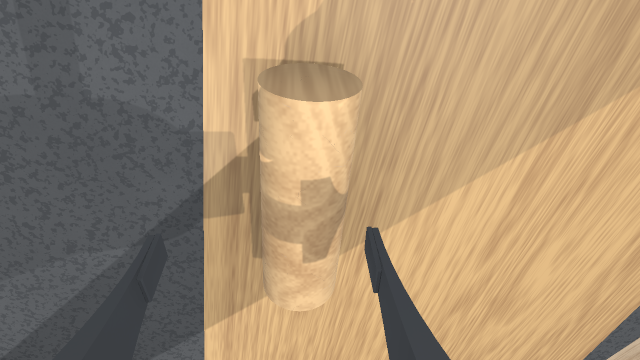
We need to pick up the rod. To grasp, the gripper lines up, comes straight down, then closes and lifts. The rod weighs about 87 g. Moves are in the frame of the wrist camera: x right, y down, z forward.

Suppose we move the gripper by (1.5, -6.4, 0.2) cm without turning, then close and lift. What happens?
It's held firmly, and lifts cleanly.

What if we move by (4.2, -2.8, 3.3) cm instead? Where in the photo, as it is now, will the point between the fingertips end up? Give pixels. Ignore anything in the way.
(363, 172)

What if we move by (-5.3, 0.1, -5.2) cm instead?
(33, 277)

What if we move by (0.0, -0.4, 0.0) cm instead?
(266, 230)

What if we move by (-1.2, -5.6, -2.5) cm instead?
(218, 83)

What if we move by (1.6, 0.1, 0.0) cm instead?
(307, 242)

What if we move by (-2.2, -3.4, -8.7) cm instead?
(56, 121)

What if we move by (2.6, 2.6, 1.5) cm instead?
(331, 295)
